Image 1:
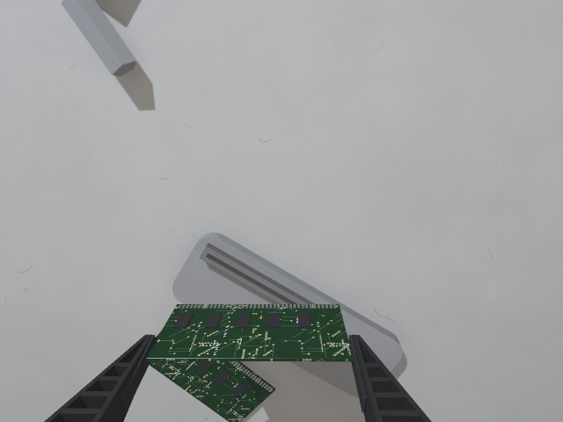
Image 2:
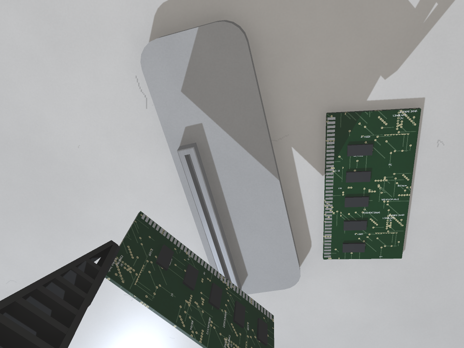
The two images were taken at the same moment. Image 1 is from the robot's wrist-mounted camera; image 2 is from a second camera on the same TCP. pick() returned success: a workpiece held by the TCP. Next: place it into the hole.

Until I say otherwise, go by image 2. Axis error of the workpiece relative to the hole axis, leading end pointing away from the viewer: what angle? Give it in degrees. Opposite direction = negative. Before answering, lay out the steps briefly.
Leading end at (209, 266)
30 mm back along its center line: (199, 316)
If it were straight, that would be at (199, 316)
The difference has a component of 0.0 px toward the viewer
At about 1.87 px/mm, that's 0.0 / 1.87 = 0.0 mm
Its back end leans asin(0.0 / 30) = 0° that way
=> 0
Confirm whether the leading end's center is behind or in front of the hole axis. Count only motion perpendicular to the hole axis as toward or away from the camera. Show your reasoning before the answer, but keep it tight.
Image 2: leading end at (209, 266), hole at (211, 229)
Image 1: leading end at (257, 305), hole at (271, 291)
Let g be the gap along the axis, d the offset away from image 2's camera, and s the offset to the right in image 2
s ≈ 3.1 mm
In image 2 it looks 16.9 mm out along the axis: 0.57 g + 0.82 d - 0.01 s = 16.9
In image 1 it looks 7.5 mm out along the axis: 0.48 g - 0.7 d + 0.53 s = 7.5
Solving: g = 21.0 mm, d = 6.0 mm
=> behind
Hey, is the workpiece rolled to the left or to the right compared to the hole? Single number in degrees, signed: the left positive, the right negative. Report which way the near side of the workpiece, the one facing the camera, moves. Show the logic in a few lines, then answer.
Across its leading end, its midline runs from (143, 214) to (269, 313)
Matched to the hole, that would run from (184, 193) to (231, 328)
So it's rolled about 33° to the left
=> 33
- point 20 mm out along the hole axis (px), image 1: (269, 310)
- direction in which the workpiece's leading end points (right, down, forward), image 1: [0.02, -0.27, 0.96]
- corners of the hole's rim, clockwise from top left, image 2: (185, 157), (190, 155), (234, 290), (229, 291)
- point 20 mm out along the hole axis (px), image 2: (205, 253)
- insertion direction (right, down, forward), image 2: [0.09, -0.43, 0.90]
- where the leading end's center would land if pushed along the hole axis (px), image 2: (215, 240)
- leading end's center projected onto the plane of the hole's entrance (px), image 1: (260, 285)
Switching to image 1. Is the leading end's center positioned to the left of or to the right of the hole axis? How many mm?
6.2 mm left
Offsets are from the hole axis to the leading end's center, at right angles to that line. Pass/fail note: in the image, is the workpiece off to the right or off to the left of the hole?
Off to the left
